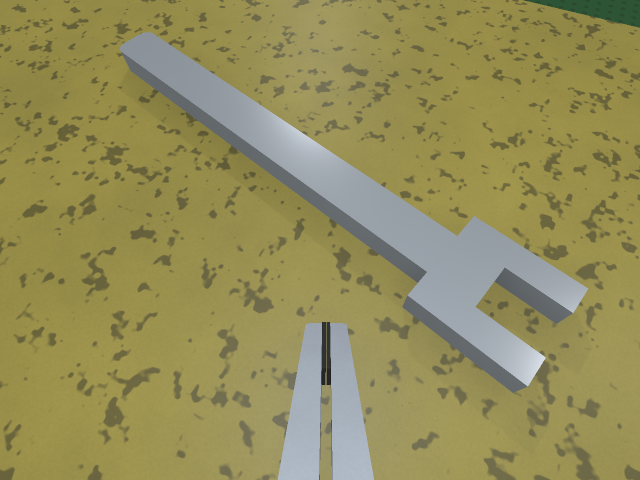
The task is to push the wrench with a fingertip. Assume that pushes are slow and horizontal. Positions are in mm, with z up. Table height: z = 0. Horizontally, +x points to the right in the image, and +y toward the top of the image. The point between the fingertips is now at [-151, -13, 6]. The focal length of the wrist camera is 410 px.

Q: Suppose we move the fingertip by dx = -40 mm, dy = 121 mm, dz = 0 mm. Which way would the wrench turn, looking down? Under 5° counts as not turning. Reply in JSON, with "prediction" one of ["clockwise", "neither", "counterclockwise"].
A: {"prediction": "clockwise"}
